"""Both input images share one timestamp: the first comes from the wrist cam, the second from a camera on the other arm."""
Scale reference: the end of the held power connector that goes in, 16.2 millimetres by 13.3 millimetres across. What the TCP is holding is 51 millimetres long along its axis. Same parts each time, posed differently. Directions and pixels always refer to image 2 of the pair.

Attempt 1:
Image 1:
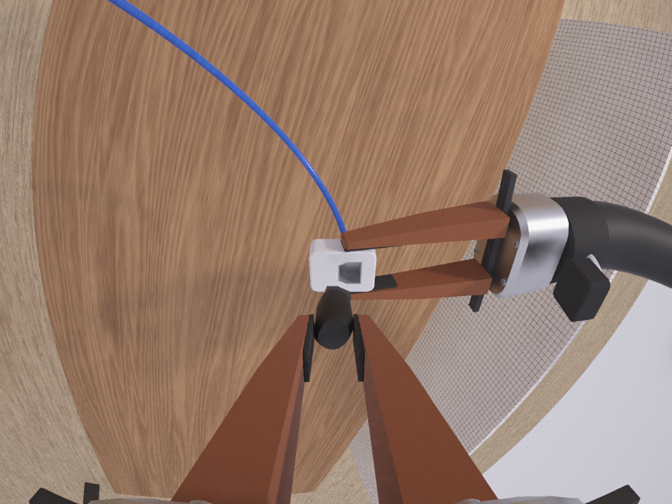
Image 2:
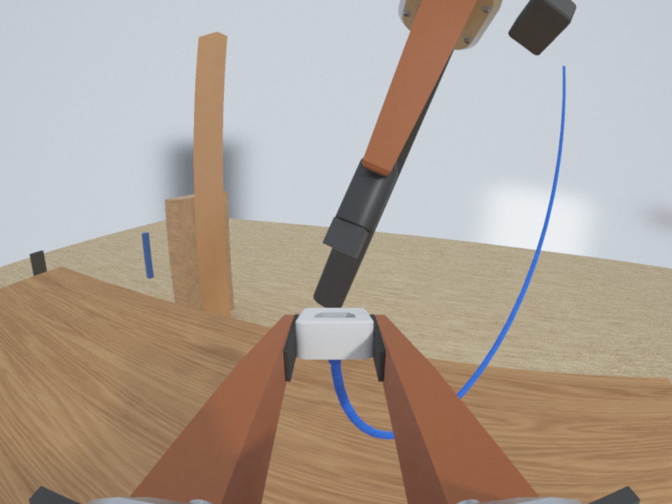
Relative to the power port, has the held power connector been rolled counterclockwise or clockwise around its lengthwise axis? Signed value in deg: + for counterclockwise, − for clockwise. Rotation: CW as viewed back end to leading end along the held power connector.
-25
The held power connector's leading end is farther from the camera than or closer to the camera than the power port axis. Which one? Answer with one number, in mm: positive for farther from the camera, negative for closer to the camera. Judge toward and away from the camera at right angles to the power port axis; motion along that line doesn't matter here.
10.5

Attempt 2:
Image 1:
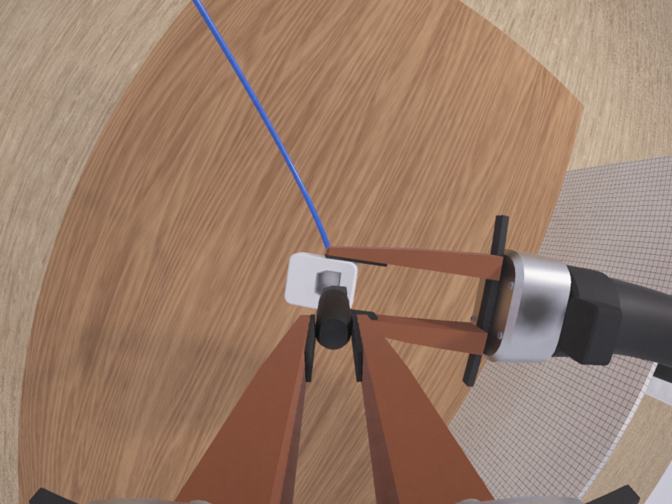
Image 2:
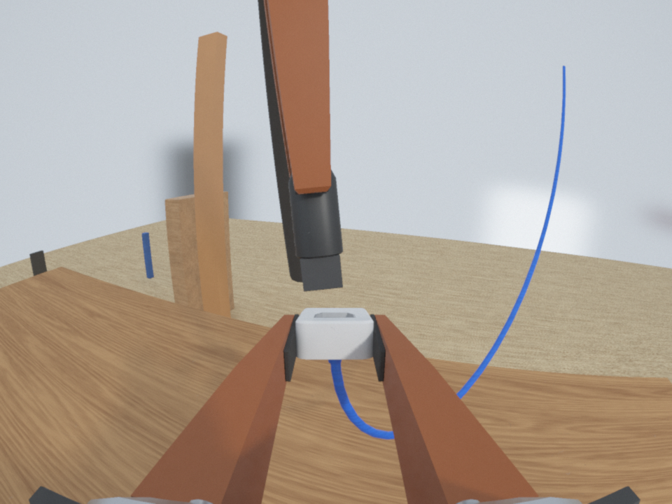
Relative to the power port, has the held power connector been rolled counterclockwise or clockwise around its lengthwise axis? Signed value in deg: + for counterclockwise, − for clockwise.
3
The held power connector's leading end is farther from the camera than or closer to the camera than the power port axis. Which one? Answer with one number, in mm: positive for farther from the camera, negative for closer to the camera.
-6.6

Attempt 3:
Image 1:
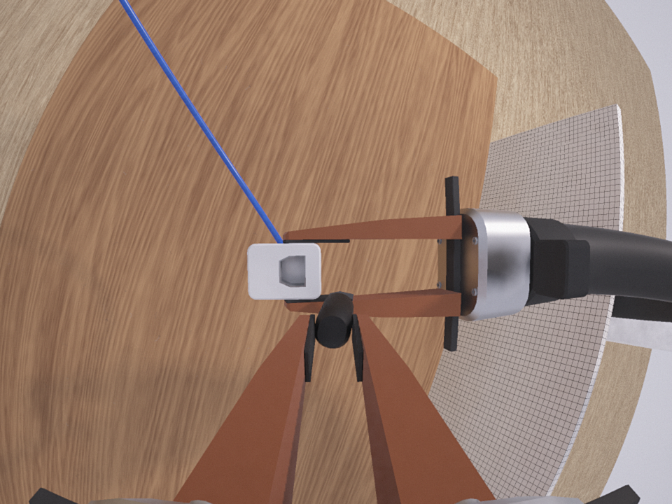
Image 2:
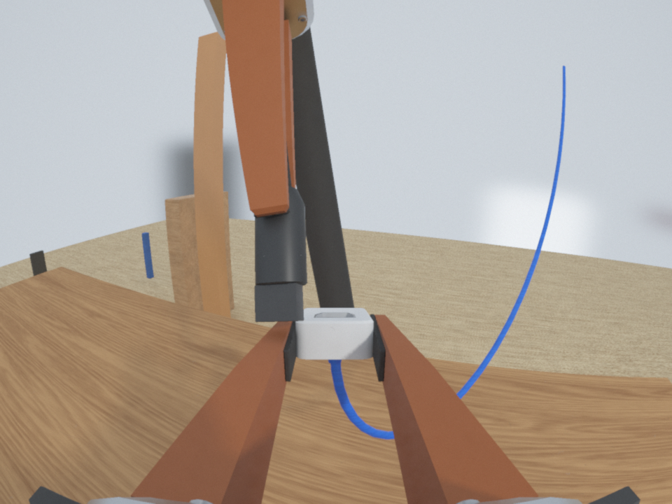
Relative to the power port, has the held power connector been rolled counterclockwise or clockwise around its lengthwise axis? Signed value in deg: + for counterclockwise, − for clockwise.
-12
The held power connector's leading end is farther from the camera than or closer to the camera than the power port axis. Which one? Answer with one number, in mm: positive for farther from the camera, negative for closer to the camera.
-25.1
